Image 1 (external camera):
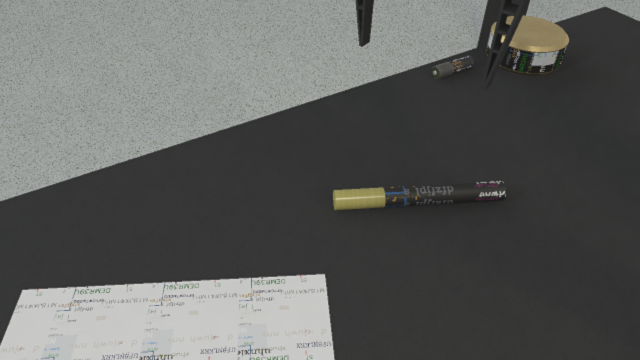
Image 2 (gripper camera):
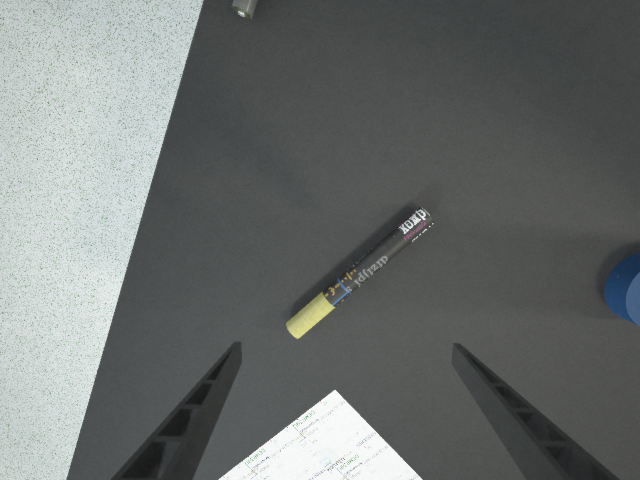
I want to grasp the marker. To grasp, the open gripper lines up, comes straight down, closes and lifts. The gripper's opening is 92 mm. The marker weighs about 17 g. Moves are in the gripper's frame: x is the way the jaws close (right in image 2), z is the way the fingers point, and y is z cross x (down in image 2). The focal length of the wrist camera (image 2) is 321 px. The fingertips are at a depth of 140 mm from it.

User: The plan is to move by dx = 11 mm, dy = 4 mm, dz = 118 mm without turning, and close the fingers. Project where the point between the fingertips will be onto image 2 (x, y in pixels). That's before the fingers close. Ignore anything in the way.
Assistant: [350, 278]

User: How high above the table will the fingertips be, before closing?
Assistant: 4 mm

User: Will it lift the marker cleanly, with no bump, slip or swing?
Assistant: Yes.

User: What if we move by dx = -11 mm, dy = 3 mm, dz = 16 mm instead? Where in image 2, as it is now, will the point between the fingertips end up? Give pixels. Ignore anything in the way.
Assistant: [322, 340]

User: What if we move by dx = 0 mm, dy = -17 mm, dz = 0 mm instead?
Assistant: [347, 316]

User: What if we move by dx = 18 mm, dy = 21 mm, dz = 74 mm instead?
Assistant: [365, 322]

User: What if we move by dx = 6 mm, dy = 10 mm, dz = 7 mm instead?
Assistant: [357, 365]

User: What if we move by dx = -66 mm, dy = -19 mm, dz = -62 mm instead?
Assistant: [87, 419]

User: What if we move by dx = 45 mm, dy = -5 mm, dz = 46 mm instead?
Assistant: [419, 301]

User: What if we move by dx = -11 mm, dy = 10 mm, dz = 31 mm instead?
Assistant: [321, 338]

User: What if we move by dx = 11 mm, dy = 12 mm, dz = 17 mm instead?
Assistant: [366, 357]
